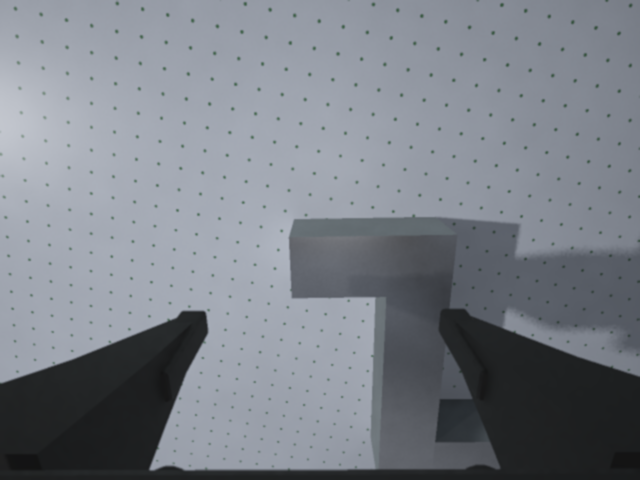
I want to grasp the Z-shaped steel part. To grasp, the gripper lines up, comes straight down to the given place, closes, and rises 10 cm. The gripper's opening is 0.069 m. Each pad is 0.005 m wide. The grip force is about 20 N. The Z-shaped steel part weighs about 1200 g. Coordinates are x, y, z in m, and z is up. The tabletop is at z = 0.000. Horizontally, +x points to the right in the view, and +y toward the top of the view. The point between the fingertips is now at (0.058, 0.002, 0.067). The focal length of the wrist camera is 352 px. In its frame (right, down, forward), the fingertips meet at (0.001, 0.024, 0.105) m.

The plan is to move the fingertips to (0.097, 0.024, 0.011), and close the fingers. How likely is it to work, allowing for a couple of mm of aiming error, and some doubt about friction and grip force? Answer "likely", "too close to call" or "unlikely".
unlikely
